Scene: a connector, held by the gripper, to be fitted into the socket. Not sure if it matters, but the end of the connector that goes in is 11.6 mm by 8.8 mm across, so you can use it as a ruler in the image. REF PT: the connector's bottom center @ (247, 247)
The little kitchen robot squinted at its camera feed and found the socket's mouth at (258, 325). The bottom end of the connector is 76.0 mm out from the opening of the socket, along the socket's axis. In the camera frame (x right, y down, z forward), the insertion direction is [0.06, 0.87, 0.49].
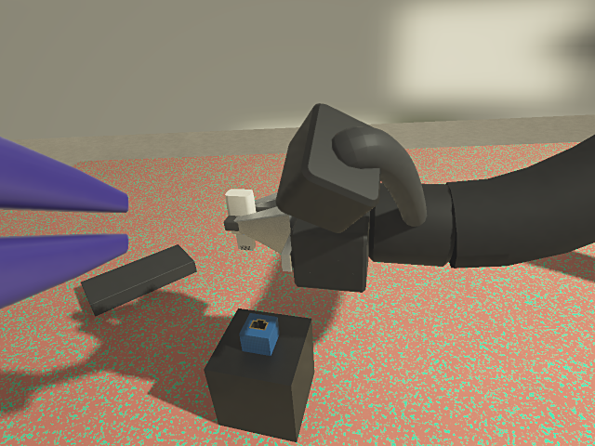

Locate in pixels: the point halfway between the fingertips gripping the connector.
(232, 215)
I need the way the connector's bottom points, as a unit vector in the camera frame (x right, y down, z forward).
[0.06, 0.87, 0.49]
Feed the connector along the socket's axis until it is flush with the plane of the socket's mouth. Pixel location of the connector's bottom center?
(258, 322)
